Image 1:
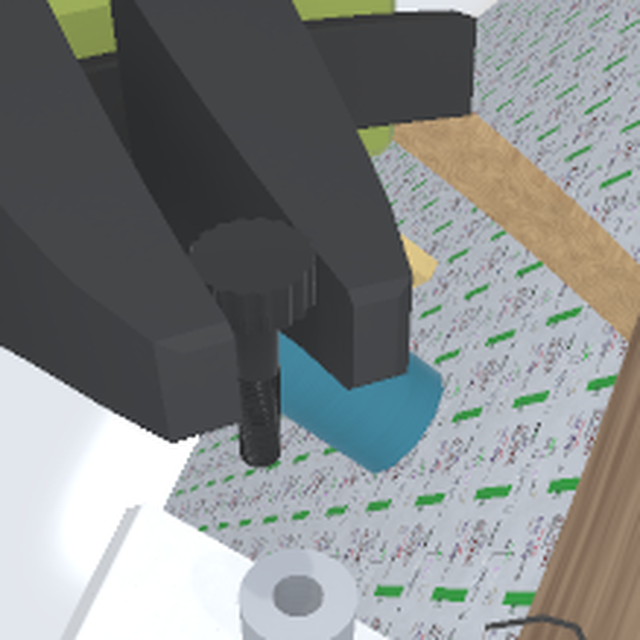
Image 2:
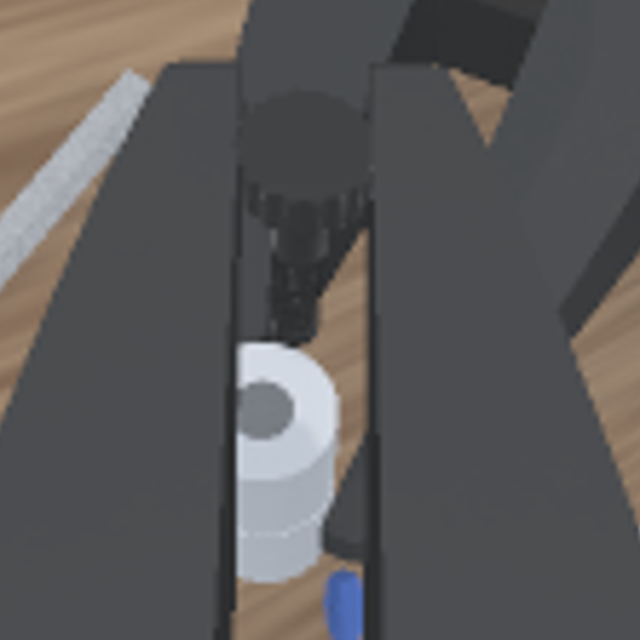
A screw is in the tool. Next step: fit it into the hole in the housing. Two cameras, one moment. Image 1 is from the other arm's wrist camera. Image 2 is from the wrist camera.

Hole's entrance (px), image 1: [298, 595]
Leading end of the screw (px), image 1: [260, 453]
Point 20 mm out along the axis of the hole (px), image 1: [298, 424]
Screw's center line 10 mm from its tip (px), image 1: [255, 351]
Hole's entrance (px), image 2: [261, 410]
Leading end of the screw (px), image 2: [293, 327]
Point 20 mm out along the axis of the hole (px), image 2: [255, 274]
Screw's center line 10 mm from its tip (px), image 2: [299, 231]
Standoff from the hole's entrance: 17 mm
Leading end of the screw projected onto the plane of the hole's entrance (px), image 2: [293, 433]
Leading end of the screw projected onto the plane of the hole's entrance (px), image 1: [267, 589]
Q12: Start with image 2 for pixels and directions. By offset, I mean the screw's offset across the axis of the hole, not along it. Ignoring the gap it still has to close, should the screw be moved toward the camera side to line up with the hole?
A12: No
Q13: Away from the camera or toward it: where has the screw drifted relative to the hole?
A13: Toward it
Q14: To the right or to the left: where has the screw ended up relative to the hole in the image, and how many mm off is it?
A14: To the right, 2 mm
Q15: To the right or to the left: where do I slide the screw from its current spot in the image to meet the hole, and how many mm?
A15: To the left, 2 mm
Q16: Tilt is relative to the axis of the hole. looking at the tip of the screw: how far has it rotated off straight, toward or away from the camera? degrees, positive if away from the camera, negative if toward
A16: -5°
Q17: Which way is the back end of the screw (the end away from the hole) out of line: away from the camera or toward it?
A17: Away from the camera
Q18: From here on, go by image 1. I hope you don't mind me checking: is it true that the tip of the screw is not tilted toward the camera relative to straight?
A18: Yes
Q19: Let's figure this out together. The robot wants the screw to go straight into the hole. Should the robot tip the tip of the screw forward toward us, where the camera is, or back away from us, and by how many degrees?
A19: Forward toward us, 6 degrees.
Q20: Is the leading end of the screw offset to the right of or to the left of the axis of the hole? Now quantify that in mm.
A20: 3 mm left
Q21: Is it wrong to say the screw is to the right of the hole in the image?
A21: Yes
